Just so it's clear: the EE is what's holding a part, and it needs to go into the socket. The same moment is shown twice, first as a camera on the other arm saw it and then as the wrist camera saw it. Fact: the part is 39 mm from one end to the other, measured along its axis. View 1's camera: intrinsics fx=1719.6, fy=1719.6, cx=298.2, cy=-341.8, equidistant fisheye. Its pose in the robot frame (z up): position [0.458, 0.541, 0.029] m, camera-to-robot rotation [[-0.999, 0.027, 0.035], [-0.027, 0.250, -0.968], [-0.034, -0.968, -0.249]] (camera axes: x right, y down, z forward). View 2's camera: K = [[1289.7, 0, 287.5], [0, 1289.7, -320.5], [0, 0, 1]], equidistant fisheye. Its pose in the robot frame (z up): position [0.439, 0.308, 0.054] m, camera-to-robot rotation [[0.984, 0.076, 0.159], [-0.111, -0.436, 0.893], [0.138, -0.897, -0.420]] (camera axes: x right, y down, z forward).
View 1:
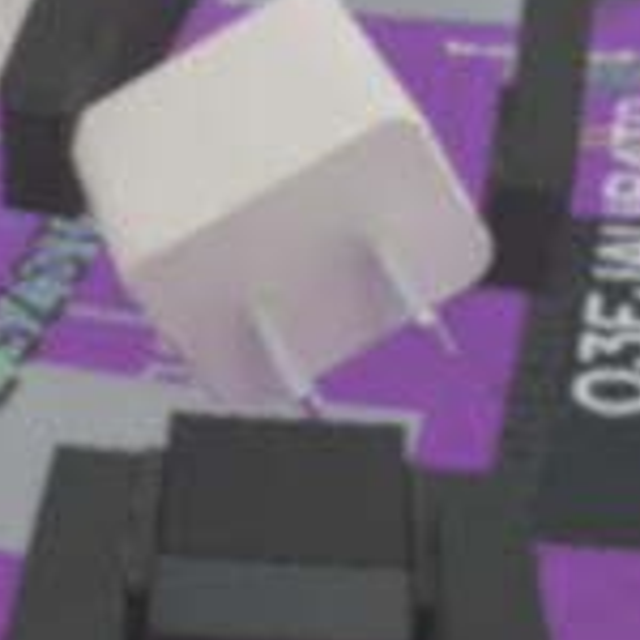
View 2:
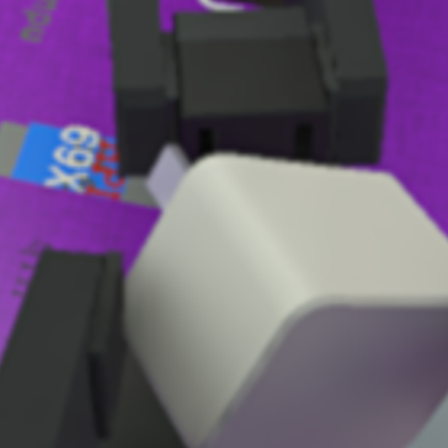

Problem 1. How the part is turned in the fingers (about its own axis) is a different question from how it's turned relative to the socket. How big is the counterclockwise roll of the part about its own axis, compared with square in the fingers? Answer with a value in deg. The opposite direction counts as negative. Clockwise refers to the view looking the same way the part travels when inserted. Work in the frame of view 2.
-28.8
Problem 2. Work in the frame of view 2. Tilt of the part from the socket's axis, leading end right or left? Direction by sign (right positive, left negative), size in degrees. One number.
-20.5
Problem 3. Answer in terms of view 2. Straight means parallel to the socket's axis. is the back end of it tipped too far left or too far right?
right
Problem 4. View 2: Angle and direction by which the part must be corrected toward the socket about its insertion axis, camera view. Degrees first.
28.6° counterclockwise
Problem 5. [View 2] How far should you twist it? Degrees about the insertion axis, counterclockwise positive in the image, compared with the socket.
+28.6
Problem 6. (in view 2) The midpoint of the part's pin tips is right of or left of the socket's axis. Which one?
Left
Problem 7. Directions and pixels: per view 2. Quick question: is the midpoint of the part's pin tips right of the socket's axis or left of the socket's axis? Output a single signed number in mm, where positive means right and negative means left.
-7.3
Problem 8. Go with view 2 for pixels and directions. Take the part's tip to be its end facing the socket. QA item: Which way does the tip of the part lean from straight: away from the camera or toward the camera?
The tip leans 2.7° toward the camera.
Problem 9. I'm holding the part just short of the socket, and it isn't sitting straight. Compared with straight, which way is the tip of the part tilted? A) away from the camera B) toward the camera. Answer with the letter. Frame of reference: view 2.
B
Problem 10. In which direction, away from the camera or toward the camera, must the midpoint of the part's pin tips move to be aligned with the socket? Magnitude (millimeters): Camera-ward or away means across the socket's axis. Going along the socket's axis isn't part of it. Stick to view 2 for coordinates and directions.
4.3 mm away
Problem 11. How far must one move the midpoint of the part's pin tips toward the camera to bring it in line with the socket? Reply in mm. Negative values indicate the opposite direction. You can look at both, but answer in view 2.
-4.3
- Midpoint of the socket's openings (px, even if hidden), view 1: [284, 462]
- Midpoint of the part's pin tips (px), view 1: [377, 376]
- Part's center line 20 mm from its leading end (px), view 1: [301, 242]
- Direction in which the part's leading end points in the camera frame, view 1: [0.33, 0.33, -0.88]
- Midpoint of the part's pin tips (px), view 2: [201, 168]
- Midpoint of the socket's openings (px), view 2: [255, 146]
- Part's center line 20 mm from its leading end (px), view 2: [274, 272]
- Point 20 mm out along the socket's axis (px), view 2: [273, 252]
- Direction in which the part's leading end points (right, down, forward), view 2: [-0.46, -0.33, 0.82]
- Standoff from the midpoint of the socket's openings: 7.8 mm
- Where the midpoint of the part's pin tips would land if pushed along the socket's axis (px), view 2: [197, 129]
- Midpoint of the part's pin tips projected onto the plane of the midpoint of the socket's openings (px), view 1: [379, 439]
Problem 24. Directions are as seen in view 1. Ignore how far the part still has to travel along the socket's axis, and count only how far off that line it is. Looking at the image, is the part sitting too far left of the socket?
No
